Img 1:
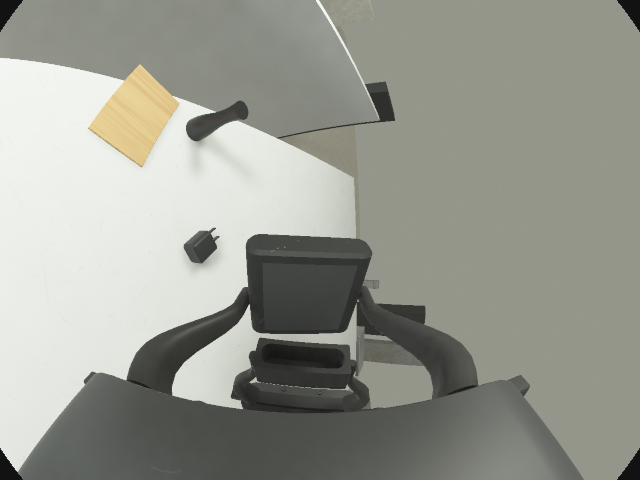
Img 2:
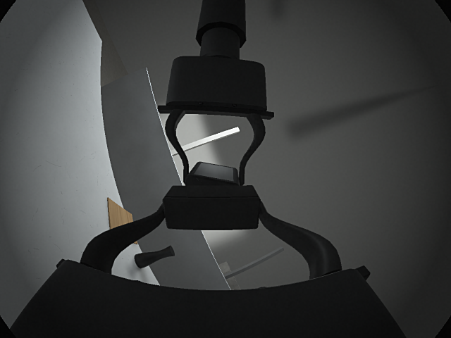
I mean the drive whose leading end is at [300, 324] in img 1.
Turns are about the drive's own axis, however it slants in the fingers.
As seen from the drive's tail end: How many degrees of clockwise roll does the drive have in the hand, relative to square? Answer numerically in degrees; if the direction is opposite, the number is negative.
-6

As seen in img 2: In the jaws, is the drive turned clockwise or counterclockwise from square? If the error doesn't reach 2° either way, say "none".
Clockwise

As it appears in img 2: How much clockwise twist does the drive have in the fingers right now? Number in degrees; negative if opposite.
6

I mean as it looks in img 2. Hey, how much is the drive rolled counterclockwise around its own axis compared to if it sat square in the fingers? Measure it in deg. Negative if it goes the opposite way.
-6
